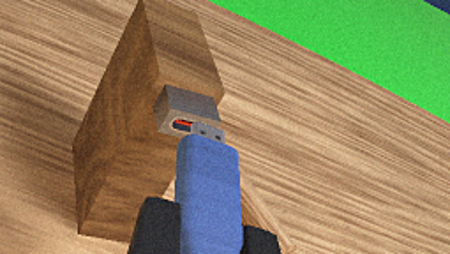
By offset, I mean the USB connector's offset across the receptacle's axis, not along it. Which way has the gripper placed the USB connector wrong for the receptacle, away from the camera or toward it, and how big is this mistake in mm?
Toward the camera, 0.9 mm.

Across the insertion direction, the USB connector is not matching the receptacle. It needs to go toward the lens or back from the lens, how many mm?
Back from the lens, 0.9 mm.

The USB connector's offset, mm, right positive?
3.9 mm

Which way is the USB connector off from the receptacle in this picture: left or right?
right

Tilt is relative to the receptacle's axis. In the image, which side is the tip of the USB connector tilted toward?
Right

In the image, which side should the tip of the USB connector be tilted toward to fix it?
Left

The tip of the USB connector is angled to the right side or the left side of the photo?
It is angled to the right side.
